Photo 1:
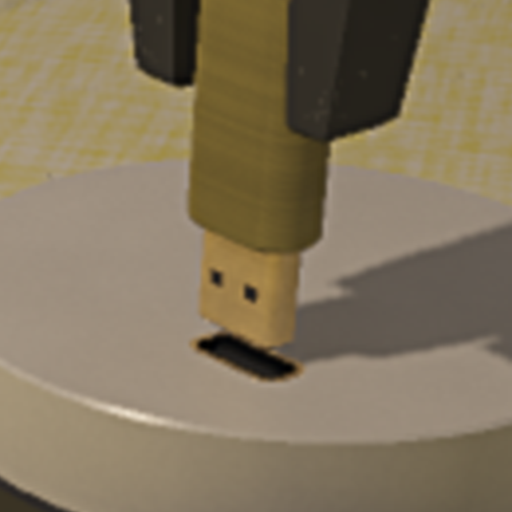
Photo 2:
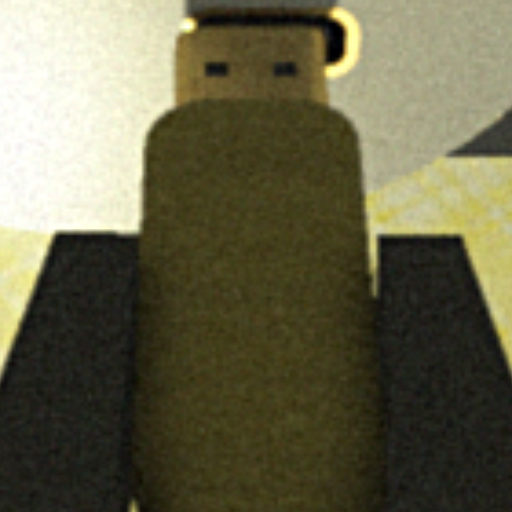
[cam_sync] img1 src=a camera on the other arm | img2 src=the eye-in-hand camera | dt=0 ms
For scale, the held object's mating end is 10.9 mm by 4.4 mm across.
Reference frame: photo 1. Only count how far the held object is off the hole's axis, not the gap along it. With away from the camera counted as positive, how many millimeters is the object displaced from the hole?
1.9 mm
